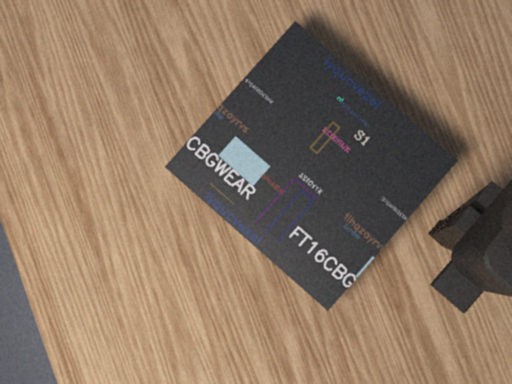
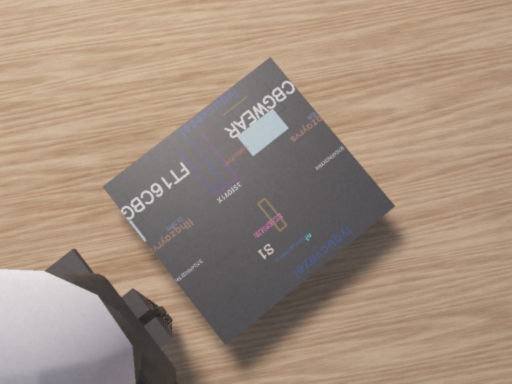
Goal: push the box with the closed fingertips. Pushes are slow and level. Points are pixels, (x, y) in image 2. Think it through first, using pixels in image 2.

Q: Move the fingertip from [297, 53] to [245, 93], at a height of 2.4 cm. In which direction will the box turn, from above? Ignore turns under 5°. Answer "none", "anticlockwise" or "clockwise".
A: Center of mass: [248, 200]
Looking along the push, its line passes 6.0 cm right of the center of mass.
Pushing on the right turns it counterclockwise.
Answer: anticlockwise
